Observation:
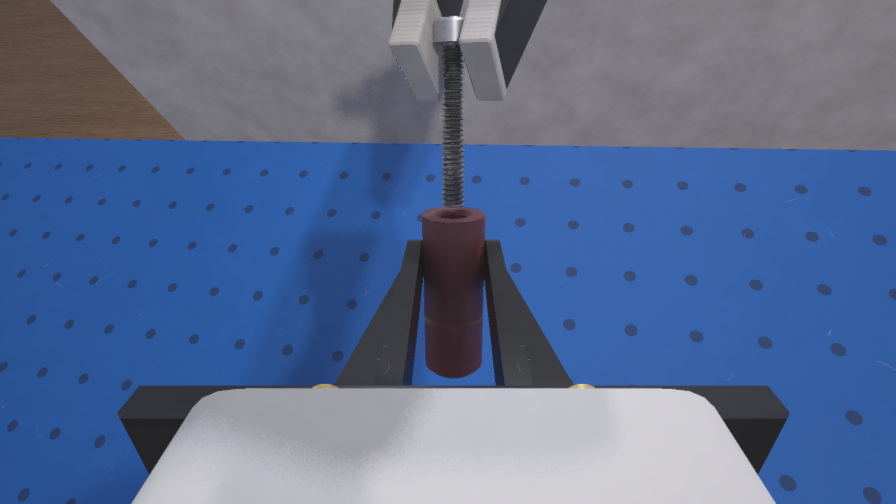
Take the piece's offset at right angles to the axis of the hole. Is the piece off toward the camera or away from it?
away
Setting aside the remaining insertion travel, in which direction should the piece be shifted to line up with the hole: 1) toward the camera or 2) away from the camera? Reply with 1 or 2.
1
